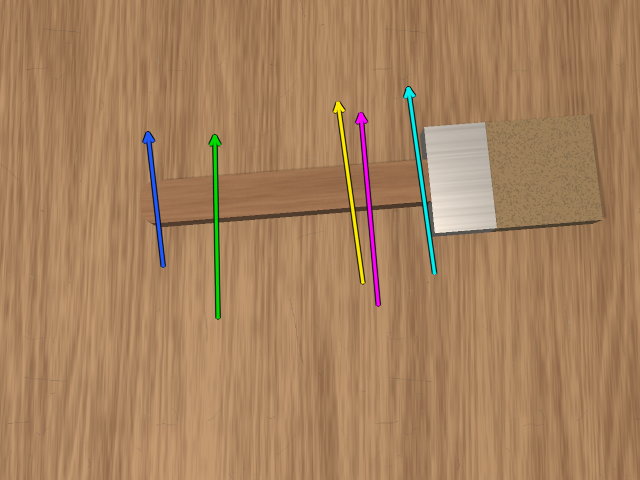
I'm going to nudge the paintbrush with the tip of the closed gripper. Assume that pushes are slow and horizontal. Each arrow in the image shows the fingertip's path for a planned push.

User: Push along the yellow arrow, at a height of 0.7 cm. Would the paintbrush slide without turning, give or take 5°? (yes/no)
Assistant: no
